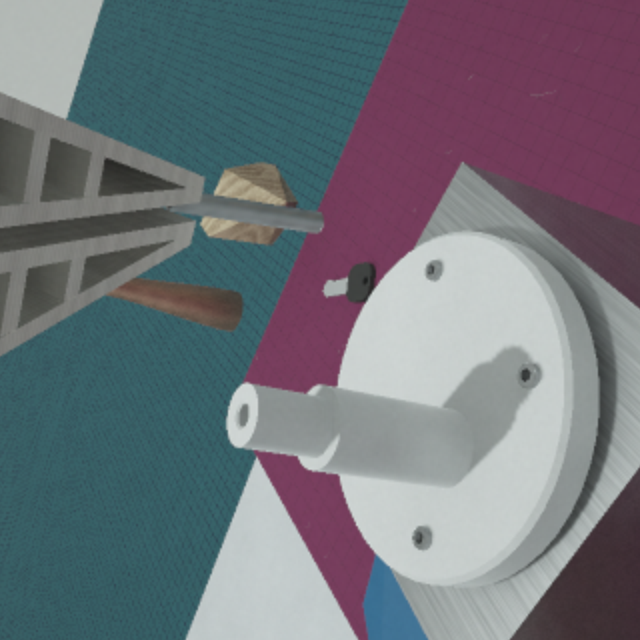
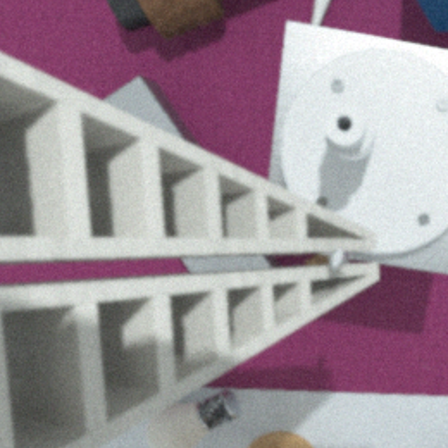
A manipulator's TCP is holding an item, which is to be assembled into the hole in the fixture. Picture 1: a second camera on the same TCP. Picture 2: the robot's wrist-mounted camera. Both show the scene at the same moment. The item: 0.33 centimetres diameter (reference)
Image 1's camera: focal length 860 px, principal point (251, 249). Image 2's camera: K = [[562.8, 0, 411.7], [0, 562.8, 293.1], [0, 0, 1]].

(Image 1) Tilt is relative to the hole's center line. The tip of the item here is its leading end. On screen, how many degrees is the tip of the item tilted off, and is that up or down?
6°, up

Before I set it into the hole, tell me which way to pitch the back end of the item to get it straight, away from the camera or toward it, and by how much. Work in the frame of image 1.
Toward the camera by 5°

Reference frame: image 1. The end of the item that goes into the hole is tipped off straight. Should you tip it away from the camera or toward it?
away

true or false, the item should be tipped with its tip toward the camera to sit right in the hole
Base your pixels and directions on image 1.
false

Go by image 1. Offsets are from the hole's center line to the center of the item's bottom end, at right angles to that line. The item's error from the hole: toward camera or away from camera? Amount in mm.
Toward camera, 12 mm.

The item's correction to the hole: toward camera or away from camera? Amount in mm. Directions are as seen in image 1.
Away from camera, 12 mm.

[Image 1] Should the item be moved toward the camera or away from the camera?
away from the camera

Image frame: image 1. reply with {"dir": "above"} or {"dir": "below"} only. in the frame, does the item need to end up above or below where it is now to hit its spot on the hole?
{"dir": "below"}

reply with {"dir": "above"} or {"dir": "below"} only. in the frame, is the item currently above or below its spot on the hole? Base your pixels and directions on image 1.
{"dir": "above"}

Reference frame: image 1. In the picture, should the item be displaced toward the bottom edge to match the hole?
Yes
